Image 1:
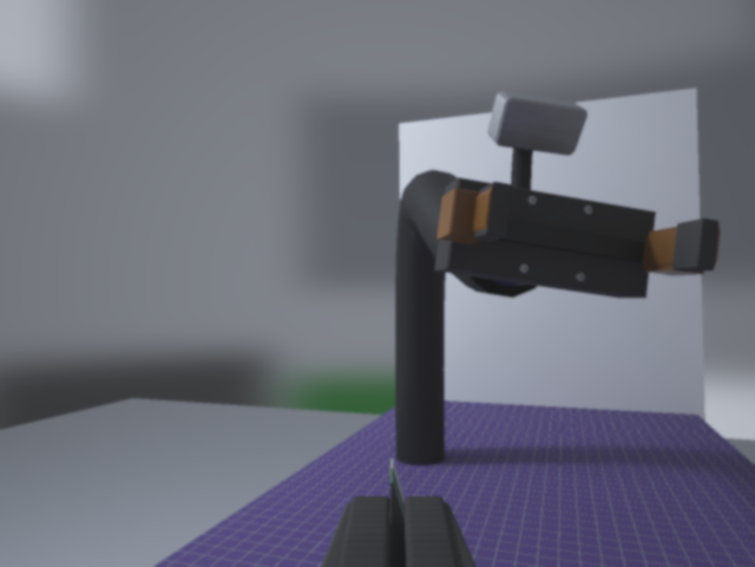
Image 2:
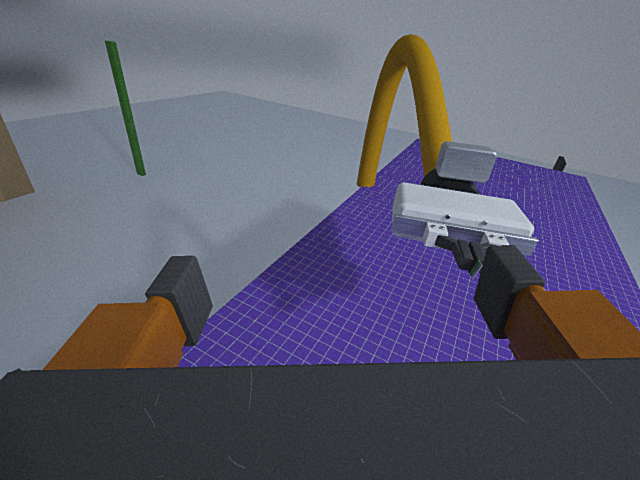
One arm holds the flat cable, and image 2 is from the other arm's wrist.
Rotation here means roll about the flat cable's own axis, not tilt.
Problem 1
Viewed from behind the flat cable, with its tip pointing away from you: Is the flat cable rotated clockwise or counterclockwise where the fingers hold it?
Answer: counterclockwise
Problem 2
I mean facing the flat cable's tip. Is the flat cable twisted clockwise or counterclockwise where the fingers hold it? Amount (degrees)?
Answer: clockwise, 14.5°
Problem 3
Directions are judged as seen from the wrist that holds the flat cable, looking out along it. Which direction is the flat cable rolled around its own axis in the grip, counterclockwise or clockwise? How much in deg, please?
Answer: counterclockwise, 14.5°
